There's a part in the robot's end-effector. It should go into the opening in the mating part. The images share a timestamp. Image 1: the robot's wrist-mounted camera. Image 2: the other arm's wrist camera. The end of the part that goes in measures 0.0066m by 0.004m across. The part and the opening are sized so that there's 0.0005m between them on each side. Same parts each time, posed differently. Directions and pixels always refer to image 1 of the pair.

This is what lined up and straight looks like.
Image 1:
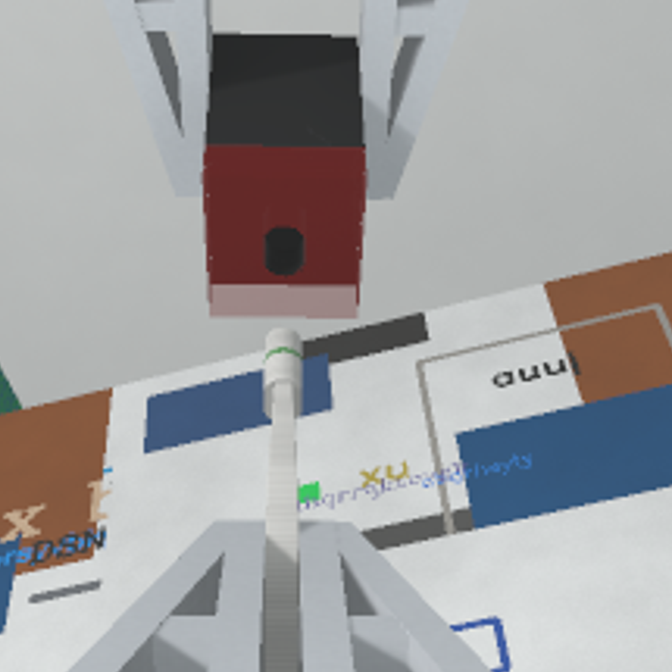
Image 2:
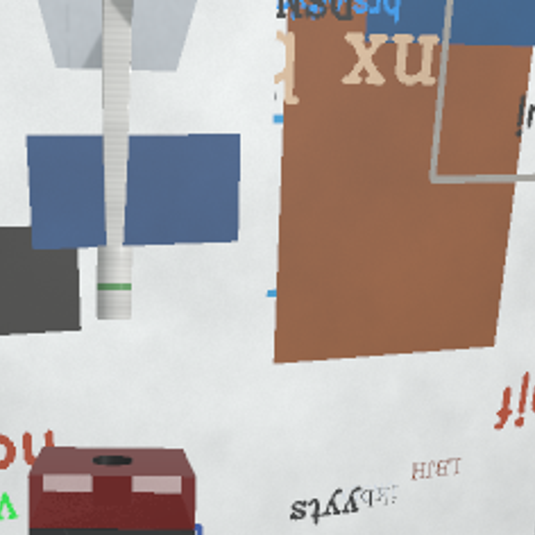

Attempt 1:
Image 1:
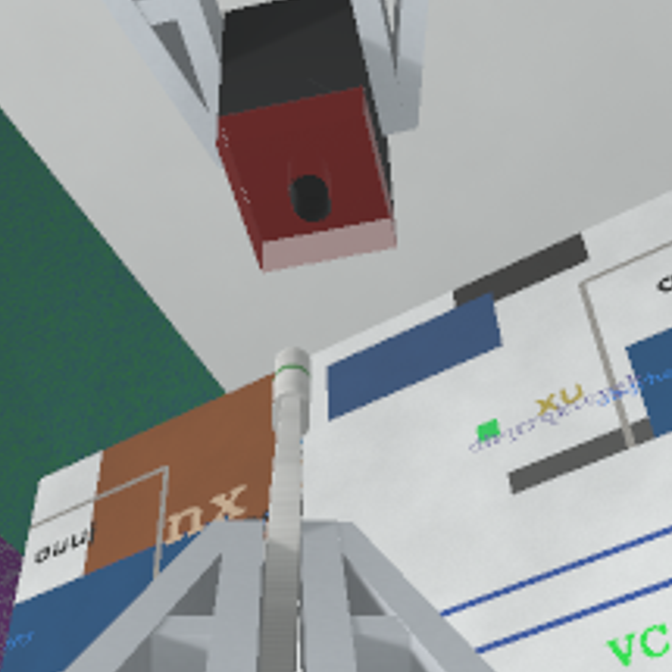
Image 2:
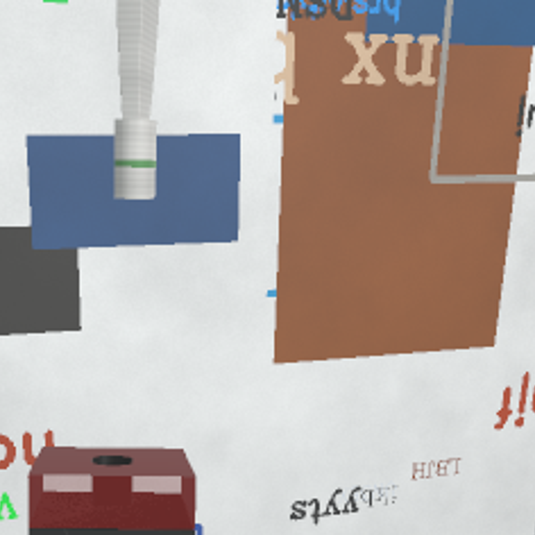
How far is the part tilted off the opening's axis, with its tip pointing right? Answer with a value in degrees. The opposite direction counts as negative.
1.9
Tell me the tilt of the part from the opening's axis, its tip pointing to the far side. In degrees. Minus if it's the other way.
7.9
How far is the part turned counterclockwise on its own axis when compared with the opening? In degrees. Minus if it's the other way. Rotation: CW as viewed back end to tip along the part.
-14.7
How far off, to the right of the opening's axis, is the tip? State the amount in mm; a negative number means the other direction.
-2.2
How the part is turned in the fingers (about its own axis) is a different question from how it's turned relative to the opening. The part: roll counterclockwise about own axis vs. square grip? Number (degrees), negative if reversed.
-0.1
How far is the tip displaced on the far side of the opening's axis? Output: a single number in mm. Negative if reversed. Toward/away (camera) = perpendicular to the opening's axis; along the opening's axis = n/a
0.1
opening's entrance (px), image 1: [310, 198]
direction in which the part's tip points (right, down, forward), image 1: [0.01, -0.67, 0.74]

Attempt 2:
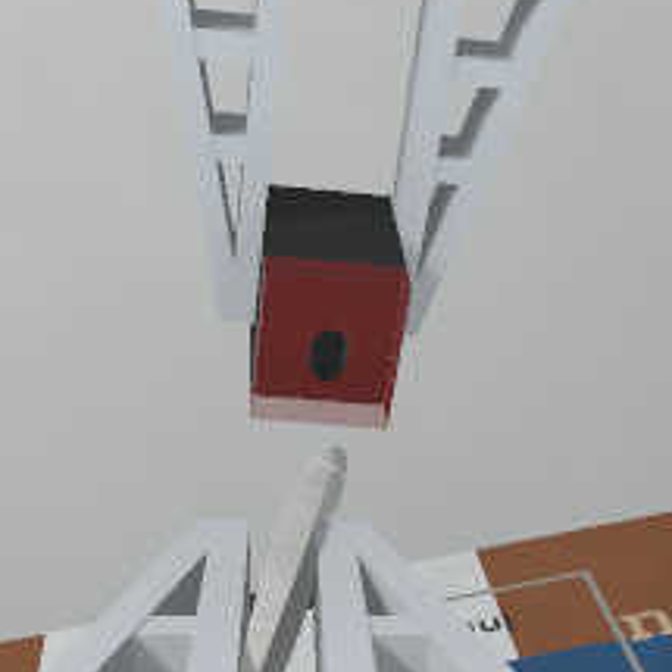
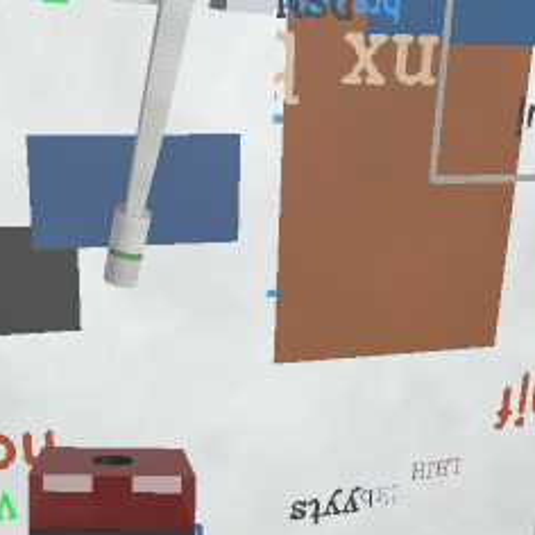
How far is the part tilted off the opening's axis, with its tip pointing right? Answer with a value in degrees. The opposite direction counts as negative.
7.0
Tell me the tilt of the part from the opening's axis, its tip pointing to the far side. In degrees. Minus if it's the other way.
19.1
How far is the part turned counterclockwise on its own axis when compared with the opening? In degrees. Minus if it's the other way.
1.1
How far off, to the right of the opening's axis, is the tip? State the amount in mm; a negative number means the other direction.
-1.3
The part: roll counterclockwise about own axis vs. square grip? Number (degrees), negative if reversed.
-5.4
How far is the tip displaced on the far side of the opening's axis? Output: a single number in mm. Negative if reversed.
3.3
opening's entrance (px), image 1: [329, 355]
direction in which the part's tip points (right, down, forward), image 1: [0.11, -0.27, 0.96]

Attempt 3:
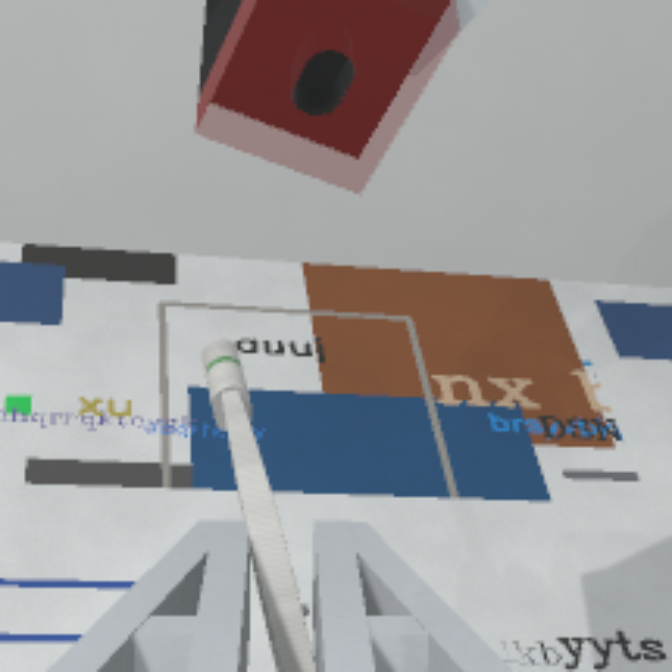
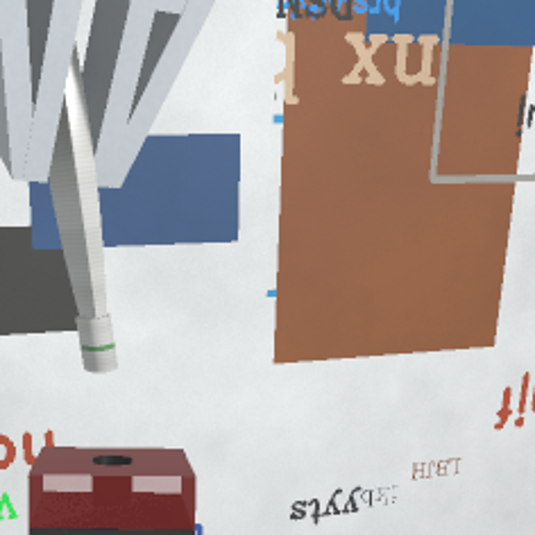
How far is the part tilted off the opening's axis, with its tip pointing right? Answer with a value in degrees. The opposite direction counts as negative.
-11.3
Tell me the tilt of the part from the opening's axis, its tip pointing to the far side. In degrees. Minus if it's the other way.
4.0
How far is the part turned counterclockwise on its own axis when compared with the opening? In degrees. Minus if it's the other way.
28.3
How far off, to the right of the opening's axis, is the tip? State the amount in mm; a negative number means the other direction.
-10.1
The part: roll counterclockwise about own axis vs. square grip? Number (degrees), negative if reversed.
5.2
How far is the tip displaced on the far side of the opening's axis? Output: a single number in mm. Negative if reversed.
29.4
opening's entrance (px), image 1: [323, 83]
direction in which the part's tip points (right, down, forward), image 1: [-0.21, -0.71, 0.67]

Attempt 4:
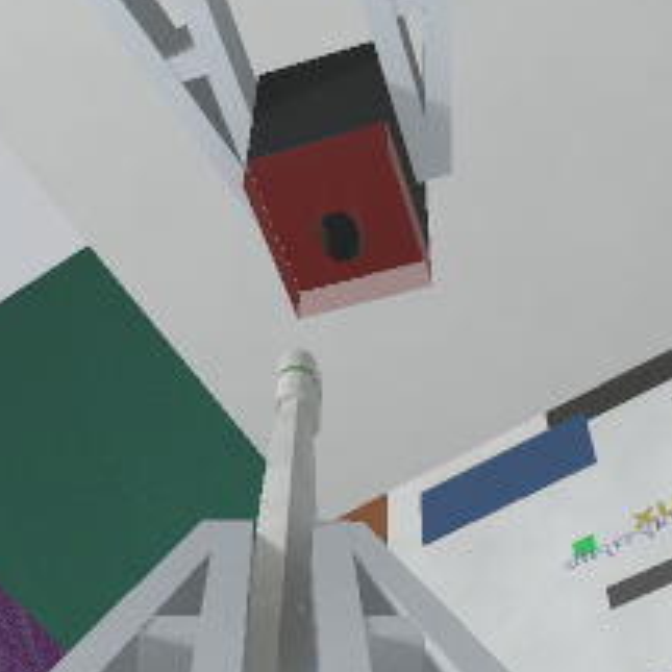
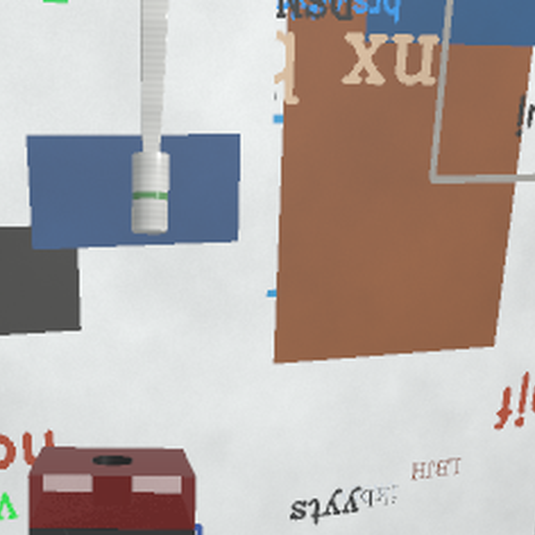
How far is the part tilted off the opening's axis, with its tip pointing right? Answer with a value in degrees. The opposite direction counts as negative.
0.4
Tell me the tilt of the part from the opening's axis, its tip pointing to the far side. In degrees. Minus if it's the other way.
0.5
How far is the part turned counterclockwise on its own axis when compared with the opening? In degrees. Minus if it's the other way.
-1.6
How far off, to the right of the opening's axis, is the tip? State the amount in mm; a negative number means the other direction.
-3.8
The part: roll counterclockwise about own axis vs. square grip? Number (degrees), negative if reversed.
18.0
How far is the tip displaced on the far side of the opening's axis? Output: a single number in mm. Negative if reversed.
0.9
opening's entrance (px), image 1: [340, 237]
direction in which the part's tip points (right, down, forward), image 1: [0.04, -0.67, 0.74]
